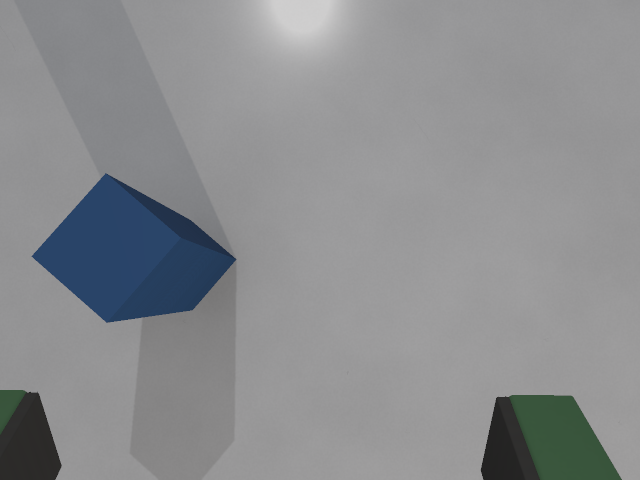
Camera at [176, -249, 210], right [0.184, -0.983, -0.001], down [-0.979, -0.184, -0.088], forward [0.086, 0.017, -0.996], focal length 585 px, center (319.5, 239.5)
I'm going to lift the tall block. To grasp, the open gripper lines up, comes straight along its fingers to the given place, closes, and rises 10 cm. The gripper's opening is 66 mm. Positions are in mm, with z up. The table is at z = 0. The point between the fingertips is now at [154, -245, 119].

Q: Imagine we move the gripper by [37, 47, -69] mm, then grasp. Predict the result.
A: It's held firmly, and lifts cleanly.

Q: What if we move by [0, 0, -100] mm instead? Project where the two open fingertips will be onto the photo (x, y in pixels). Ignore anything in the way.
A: [194, 356] and [398, 358]

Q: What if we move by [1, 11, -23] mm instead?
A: [52, 386] and [398, 390]

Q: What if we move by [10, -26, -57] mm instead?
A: [268, 355] and [533, 358]

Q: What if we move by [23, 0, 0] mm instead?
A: [85, 277] and [511, 281]

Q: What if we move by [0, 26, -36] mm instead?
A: [10, 366] and [319, 369]
